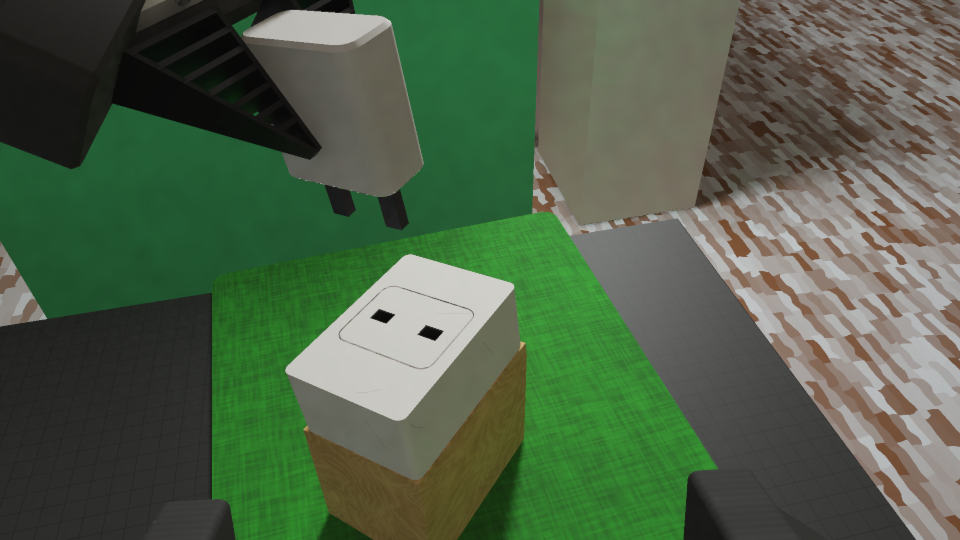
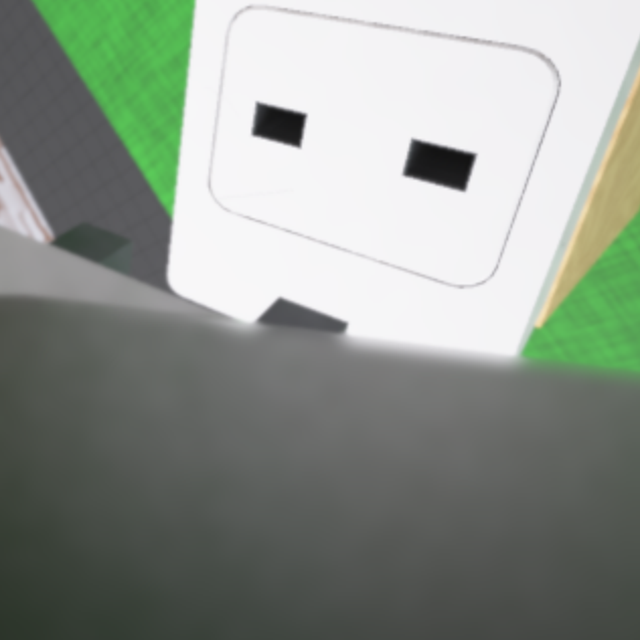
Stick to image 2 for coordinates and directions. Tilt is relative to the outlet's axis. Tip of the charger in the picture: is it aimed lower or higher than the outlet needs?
lower

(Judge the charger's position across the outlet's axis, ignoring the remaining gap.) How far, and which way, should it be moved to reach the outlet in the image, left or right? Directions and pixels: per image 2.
2 mm left

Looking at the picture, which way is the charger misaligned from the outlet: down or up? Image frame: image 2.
Up

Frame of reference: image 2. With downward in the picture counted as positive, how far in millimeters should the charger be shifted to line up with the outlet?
+2 mm
